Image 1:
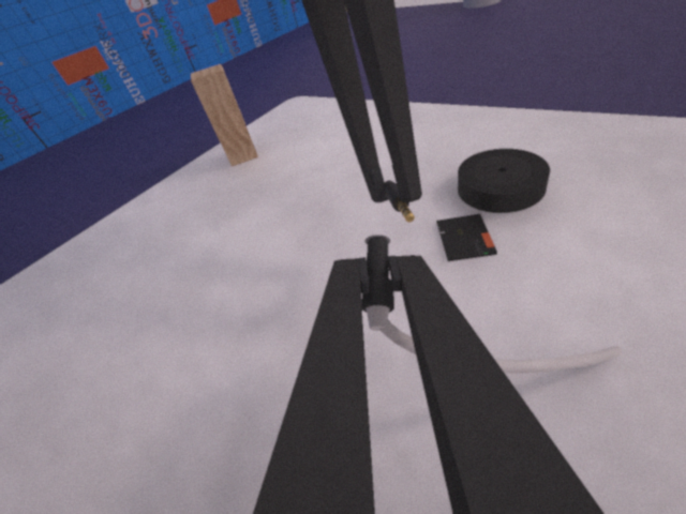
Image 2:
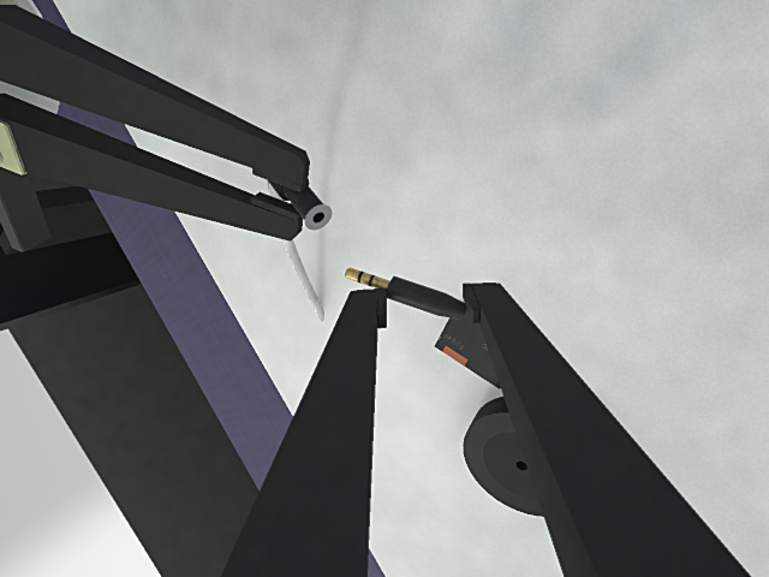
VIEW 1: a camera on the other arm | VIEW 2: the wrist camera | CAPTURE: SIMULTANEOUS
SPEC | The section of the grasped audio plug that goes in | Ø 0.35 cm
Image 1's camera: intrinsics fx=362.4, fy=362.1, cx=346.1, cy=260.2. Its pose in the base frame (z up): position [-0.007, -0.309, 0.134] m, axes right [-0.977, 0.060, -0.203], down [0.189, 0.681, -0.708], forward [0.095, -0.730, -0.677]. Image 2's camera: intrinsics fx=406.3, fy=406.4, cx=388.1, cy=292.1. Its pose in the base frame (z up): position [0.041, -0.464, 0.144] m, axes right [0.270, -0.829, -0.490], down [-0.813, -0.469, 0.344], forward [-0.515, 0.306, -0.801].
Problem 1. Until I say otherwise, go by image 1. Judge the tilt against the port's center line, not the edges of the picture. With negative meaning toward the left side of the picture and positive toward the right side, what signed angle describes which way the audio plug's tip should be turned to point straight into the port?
-12°
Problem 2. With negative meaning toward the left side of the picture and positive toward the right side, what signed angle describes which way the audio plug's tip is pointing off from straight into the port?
+12°
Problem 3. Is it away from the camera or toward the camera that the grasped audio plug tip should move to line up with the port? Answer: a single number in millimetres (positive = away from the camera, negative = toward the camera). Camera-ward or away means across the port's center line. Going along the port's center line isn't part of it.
-5.9
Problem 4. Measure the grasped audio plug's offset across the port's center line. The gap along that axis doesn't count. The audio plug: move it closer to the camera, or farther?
Closer
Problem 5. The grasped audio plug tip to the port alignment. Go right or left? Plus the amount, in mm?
Left, 11.5 mm
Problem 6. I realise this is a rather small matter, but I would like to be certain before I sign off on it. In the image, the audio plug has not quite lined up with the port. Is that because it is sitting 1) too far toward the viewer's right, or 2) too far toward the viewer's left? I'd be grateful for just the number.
1
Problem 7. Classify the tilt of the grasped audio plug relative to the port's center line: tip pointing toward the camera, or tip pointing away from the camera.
Toward
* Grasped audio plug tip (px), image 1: [410, 218]
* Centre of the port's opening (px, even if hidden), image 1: [377, 241]
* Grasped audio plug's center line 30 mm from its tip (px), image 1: [392, 189]
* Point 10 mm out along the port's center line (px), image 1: [377, 216]
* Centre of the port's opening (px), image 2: [318, 217]
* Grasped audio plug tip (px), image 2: [346, 272]
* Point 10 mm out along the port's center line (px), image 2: [336, 239]
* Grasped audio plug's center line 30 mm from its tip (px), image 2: [443, 304]
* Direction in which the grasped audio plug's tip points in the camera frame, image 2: [-0.93, -0.32, 0.20]
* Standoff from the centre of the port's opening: 12.2 mm
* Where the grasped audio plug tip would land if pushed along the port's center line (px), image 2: [326, 246]
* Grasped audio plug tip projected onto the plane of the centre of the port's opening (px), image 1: [411, 248]
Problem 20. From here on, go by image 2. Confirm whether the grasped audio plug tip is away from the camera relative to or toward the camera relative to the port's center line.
Away
